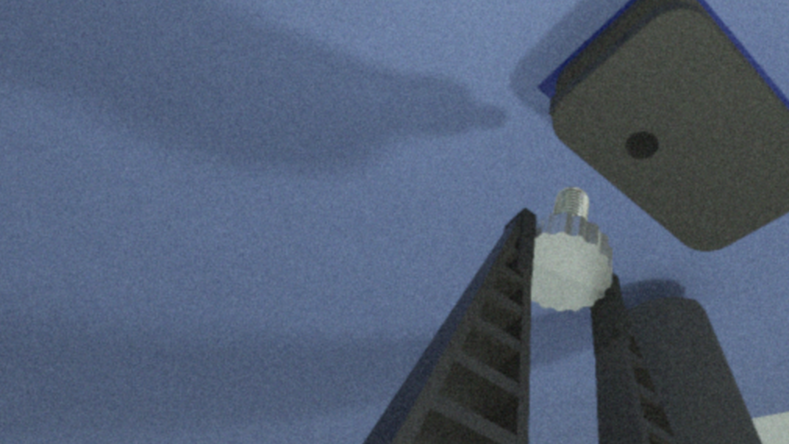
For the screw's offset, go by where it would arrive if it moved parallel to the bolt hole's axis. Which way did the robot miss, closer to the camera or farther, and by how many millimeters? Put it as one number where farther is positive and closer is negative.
+9.0 mm
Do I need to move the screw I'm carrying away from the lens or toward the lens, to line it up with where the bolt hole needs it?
I need to move it toward the lens.
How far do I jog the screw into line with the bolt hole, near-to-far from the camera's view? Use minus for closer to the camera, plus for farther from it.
-9.0 mm
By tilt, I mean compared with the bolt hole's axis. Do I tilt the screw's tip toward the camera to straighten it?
Yes.
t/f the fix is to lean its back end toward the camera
false
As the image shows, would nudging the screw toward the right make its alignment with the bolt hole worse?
No
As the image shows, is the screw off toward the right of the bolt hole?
No
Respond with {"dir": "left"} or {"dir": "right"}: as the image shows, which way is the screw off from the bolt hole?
{"dir": "left"}
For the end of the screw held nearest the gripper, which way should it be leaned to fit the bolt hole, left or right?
right
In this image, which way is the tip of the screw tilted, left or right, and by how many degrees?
Right, 3 degrees
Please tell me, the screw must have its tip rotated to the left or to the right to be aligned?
To the left.
